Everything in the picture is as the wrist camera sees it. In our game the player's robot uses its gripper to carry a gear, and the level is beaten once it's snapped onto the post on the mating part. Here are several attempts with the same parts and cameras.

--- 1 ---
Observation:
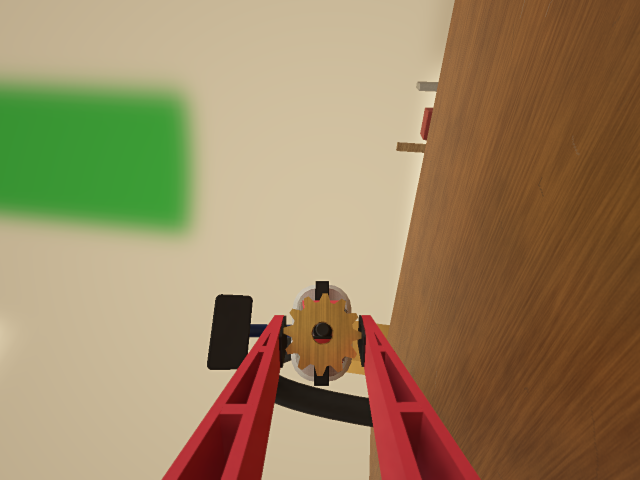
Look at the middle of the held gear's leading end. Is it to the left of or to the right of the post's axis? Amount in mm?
0.0 mm

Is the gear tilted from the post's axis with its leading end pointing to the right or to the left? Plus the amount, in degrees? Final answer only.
0°

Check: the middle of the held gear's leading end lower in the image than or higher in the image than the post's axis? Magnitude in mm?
1.8 mm lower

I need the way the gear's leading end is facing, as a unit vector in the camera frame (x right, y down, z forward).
[-0.03, 0.31, 0.95]

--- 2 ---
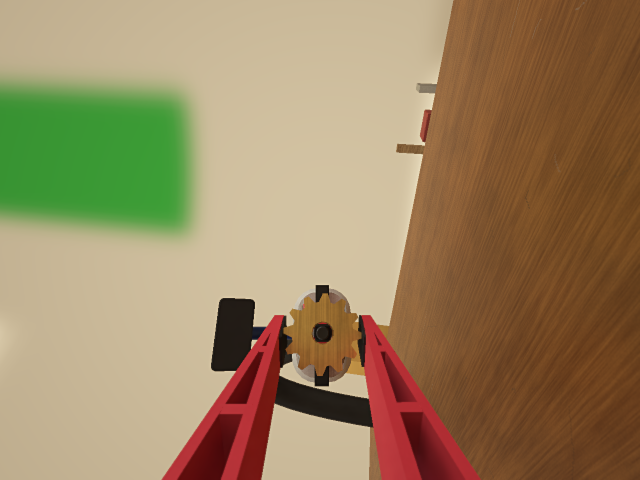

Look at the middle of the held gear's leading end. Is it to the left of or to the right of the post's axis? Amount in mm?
0.0 mm

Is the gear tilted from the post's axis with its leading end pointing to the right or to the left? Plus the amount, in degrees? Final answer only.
0°

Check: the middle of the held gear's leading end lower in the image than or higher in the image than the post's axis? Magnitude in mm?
0.0 mm

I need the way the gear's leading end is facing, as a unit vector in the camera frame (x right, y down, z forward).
[-0.03, 0.31, 0.95]

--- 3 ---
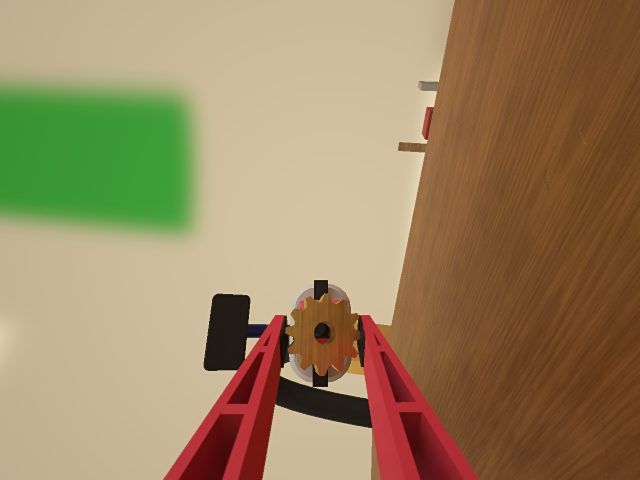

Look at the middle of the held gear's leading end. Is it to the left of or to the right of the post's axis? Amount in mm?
1.1 mm right

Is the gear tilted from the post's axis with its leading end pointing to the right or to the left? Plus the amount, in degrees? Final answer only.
8° left

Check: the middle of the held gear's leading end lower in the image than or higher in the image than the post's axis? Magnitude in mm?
2.1 mm lower

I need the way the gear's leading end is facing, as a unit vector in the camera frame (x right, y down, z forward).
[-0.16, 0.31, 0.94]

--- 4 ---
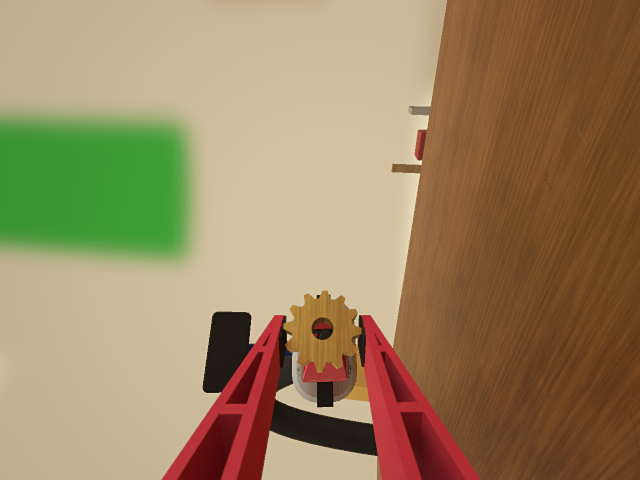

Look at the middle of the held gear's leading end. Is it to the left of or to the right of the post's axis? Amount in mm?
1.7 mm left

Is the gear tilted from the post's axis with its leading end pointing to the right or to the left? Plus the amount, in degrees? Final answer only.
1° right

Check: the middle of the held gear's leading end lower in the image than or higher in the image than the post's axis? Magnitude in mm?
2.0 mm higher

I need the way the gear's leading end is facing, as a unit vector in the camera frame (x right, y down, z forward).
[-0.01, 0.44, 0.90]

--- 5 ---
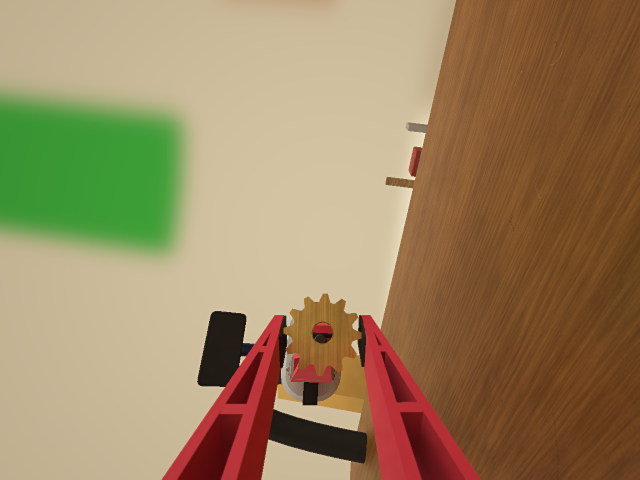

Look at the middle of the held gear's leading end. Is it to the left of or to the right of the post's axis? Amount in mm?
0.4 mm left

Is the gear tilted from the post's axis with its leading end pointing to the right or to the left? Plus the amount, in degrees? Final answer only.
3° right

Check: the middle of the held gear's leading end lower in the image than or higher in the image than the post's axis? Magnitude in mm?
1.6 mm higher

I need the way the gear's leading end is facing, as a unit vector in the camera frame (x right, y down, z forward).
[-0.03, 0.31, 0.95]

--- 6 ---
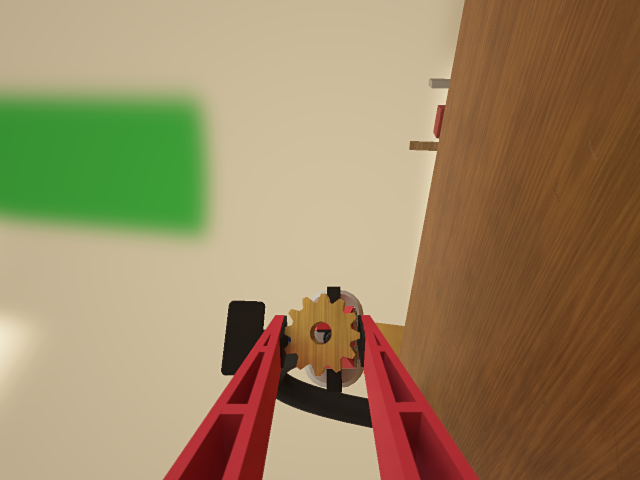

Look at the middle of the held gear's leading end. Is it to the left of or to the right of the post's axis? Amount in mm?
3.6 mm left

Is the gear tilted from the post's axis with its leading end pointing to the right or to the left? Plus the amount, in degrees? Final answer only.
4° right

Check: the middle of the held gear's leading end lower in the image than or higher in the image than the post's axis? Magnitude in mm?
3.0 mm higher

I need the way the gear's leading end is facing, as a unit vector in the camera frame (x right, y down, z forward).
[0.09, 0.31, 0.95]

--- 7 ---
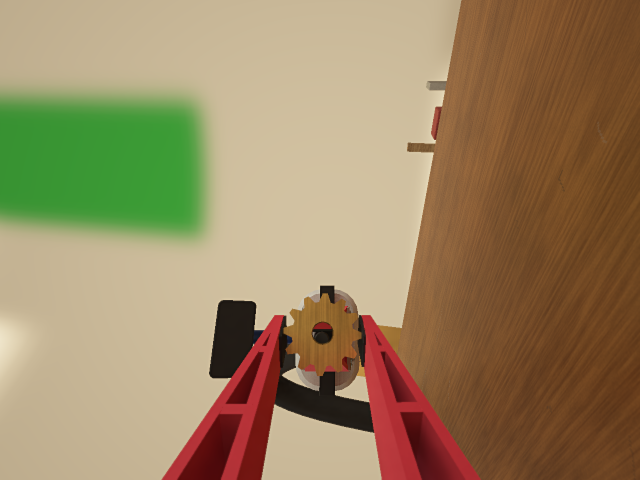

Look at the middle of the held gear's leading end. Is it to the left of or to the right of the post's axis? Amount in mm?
0.4 mm right

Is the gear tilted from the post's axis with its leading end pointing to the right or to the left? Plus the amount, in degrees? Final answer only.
2° left

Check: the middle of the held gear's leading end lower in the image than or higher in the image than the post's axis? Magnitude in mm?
2.9 mm higher

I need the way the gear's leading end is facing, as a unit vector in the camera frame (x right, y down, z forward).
[-0.03, 0.31, 0.95]
